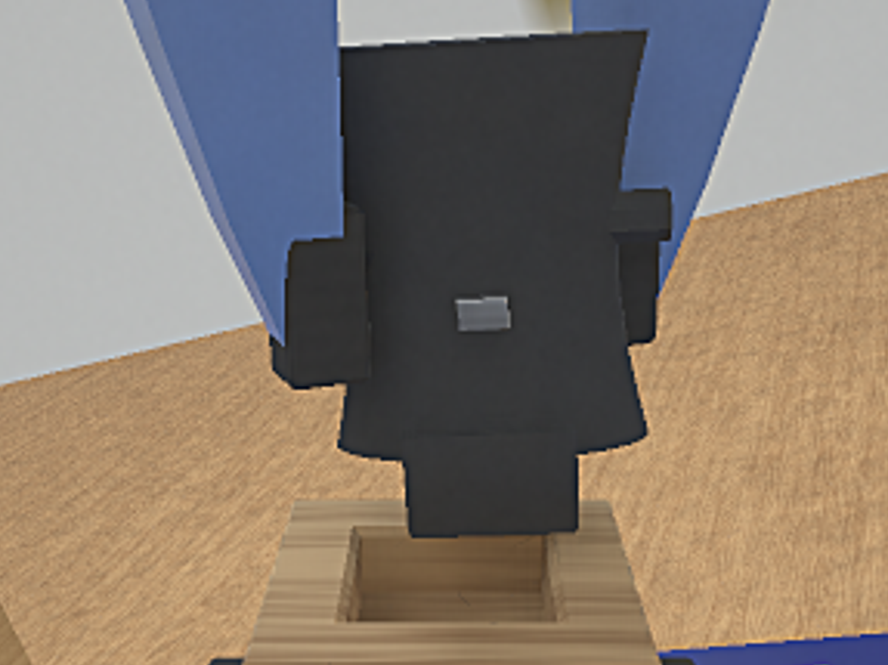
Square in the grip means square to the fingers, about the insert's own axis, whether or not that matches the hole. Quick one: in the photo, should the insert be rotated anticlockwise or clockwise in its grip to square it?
It should be rotated anticlockwise in its grip.
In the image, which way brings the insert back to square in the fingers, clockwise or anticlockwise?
anticlockwise
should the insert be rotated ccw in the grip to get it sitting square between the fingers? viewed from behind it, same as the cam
yes
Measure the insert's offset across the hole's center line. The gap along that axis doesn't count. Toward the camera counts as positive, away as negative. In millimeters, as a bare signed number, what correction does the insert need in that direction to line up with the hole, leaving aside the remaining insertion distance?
10.4
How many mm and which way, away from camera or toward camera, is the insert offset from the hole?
10.4 mm away from the camera.
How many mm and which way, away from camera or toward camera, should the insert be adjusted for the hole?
10.4 mm toward the camera.
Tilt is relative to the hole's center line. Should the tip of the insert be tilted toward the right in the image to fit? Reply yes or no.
no
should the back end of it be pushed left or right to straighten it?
right
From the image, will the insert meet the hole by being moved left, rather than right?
Yes
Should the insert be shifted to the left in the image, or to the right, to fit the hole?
It should be shifted to the left.
